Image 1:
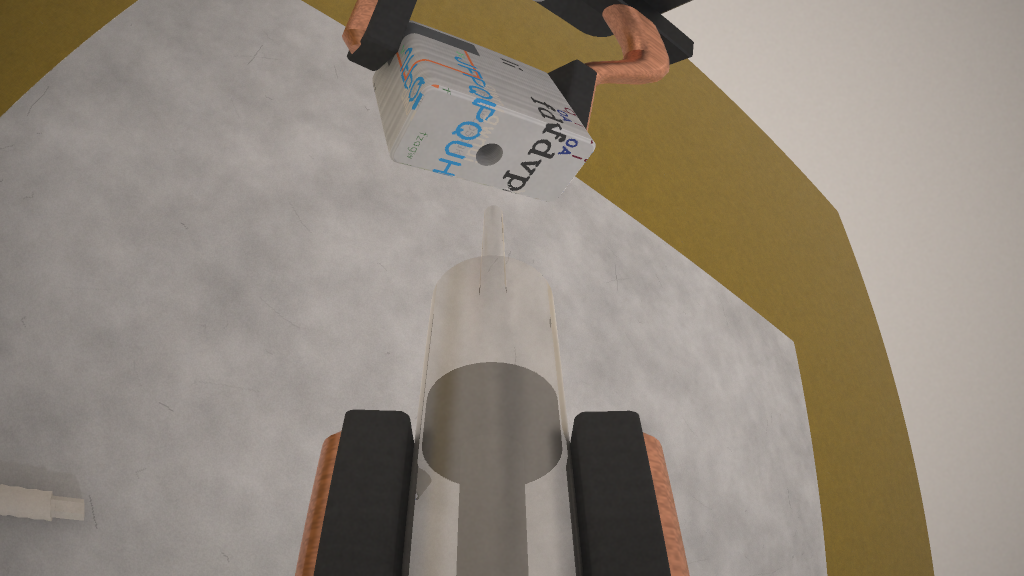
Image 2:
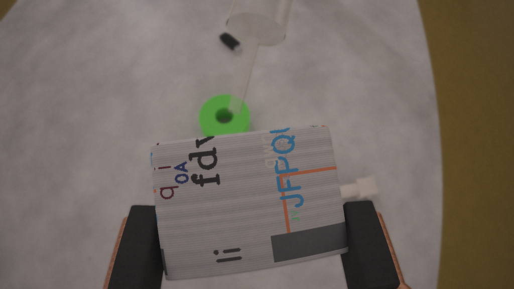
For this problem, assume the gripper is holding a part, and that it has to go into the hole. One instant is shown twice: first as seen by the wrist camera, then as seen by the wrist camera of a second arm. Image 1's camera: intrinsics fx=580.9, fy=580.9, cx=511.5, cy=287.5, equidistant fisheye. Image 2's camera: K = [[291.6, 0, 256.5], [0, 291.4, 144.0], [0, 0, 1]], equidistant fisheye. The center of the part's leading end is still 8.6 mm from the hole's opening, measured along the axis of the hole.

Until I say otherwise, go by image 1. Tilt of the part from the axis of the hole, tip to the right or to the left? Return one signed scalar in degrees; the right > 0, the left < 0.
+11

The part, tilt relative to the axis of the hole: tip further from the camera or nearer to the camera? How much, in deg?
further, 17°

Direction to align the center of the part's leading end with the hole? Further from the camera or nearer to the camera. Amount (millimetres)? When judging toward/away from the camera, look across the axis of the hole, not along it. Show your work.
Image 1: tip at [493, 213], hole at [489, 154]
Image 2: tip at [234, 112], hole at [245, 141]
Let g be the gap along the axis, d the offset away from image 1's camera, and s the offset to the right in image 1
s ≈ -3.2 mm
In image 1 it looks 8.9 mm out along the axis: 0.65 g + 0.76 d + 0.02 s = 8.9
In image 2 it looks 7.3 mm out along the axis: 0.98 g - 0.13 d + 0.17 s = 7.3
Solving: g = 8.6 mm, d = 4.4 mm
Answer: nearer, 4.4 mm
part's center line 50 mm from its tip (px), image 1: [492, 486]
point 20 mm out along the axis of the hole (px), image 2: [234, 57]
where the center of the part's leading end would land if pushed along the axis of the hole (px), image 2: [238, 147]
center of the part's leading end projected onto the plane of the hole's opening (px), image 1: [479, 180]

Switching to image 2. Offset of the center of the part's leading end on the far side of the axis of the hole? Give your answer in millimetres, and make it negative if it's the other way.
+5.2

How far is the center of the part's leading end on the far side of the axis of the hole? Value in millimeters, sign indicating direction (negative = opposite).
+5.2

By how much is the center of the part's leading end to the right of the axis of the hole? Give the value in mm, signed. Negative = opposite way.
-1.6
